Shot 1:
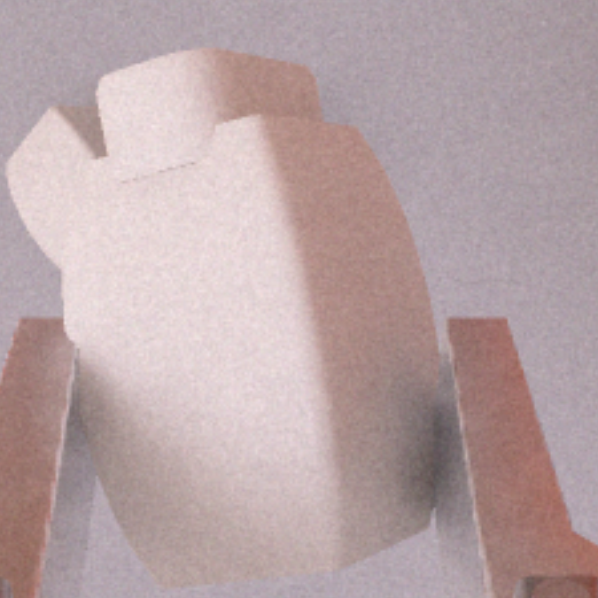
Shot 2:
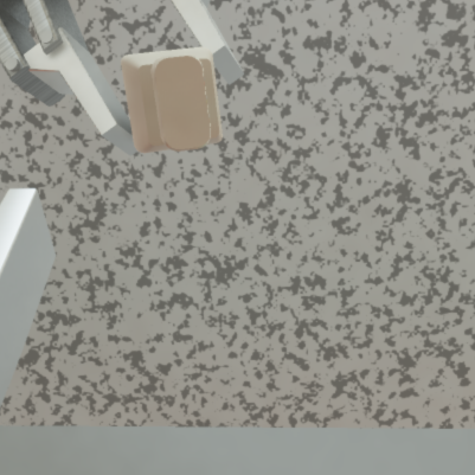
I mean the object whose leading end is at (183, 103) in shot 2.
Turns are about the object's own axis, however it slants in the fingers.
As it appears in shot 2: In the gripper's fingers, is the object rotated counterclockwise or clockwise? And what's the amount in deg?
29 degrees clockwise
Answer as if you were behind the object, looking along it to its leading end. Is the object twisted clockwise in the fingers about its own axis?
No
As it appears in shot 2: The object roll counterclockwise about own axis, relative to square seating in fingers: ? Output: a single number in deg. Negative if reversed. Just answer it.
-29
